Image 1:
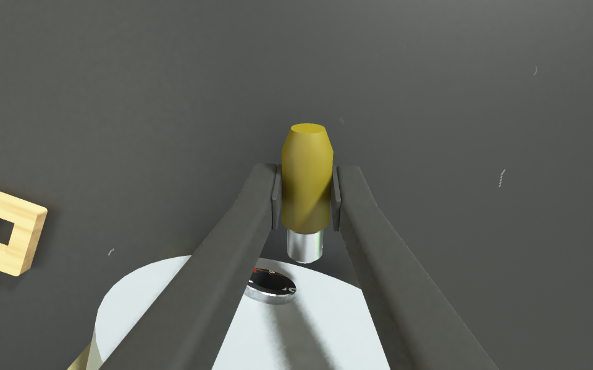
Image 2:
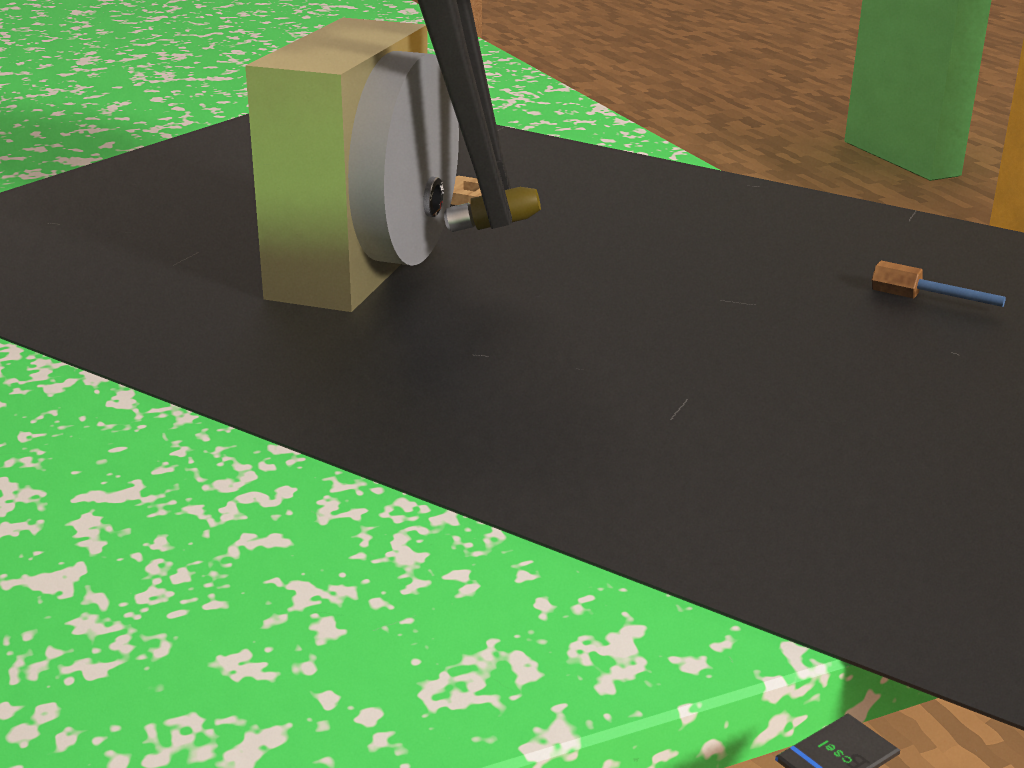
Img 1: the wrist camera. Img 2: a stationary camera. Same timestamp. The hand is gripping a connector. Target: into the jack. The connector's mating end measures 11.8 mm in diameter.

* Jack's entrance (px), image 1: (268, 280)
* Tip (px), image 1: (304, 256)
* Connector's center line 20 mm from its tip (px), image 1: (306, 203)
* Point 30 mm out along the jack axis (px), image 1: (292, 192)
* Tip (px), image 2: (446, 220)
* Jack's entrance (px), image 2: (436, 197)
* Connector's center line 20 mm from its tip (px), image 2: (487, 211)
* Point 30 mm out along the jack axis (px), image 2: (496, 204)
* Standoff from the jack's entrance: 8.6 mm
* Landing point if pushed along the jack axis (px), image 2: (429, 218)
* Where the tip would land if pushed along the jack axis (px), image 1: (298, 279)

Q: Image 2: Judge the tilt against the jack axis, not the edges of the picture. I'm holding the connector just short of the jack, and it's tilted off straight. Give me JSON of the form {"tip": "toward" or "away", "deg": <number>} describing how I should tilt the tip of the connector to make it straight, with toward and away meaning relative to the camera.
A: {"tip": "away", "deg": 8}

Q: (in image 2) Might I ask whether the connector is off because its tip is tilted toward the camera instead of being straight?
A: Yes

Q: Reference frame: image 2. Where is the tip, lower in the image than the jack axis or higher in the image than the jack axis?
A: Lower

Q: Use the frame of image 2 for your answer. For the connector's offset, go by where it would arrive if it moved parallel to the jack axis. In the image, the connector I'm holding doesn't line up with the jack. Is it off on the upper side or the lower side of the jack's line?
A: lower

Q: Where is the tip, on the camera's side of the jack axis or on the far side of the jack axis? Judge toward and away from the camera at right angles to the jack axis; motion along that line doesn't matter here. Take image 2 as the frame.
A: Camera's side
